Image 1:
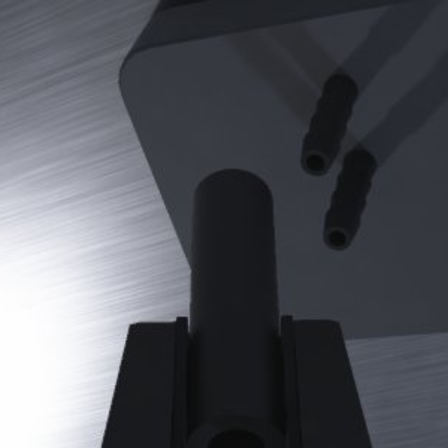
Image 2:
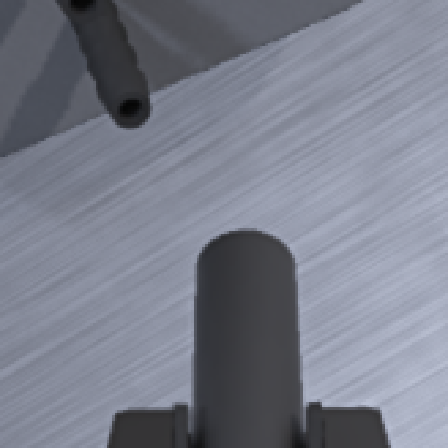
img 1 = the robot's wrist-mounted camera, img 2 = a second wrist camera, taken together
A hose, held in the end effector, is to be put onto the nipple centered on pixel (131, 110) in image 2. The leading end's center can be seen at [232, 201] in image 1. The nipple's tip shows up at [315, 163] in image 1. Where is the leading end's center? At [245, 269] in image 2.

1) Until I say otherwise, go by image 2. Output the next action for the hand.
Tilt the hose's tail end 13.5° to the right and 5.3° further from the camera, pivoting on its leading end. Move the hose 5.7 mm to the left and 10.2 mm nearer to the camera. Then push it straight on.
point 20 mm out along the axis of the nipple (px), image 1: [291, 229]
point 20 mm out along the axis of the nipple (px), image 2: [165, 198]
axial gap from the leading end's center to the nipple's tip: 25.9 mm
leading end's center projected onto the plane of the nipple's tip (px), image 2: [196, 155]
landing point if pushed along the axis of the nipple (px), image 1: [269, 115]
